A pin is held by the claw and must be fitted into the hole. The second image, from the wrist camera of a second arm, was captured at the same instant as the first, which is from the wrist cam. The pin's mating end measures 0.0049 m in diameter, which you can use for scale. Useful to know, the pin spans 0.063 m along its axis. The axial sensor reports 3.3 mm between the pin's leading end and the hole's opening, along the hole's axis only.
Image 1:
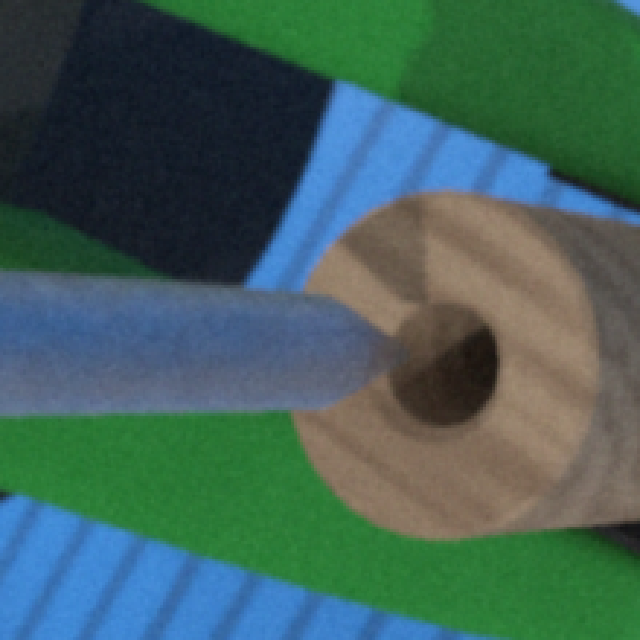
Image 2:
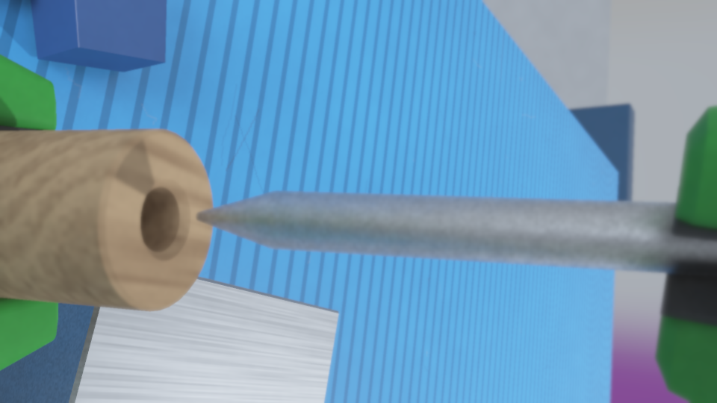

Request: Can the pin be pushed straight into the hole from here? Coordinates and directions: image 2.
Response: Yes. It's lined up and straight, so slide it straight in.
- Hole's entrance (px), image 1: x=435, y=364
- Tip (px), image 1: x=401, y=353
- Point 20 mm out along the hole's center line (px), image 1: x=173, y=353
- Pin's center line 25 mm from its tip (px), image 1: x=35, y=343
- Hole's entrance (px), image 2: x=167, y=219
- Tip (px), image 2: x=198, y=216
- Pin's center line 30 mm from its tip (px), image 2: x=556, y=232
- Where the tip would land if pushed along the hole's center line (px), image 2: x=166, y=215
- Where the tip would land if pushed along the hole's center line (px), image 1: x=437, y=355

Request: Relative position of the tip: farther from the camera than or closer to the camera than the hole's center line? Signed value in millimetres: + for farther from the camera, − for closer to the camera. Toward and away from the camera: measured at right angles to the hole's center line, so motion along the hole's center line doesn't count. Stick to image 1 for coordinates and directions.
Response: -0.1

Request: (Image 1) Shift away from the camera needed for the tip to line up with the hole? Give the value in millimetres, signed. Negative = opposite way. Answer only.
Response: +0.1
